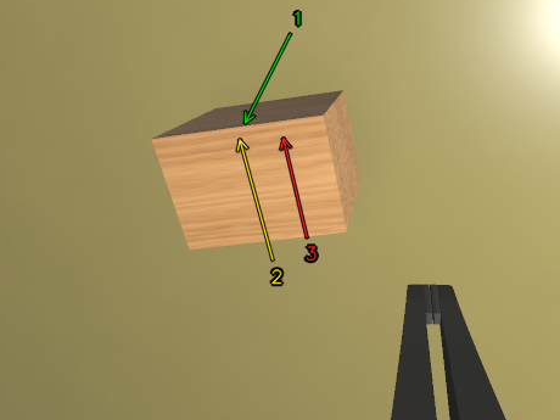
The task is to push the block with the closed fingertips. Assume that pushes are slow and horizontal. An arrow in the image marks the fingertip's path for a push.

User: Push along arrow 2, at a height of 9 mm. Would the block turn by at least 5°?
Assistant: Yes

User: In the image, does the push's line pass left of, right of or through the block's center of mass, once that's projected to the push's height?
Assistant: Left of it

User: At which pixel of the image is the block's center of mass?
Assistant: (273, 163)

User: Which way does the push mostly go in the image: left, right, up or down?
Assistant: up

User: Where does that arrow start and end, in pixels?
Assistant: From (272, 260) to (239, 140)
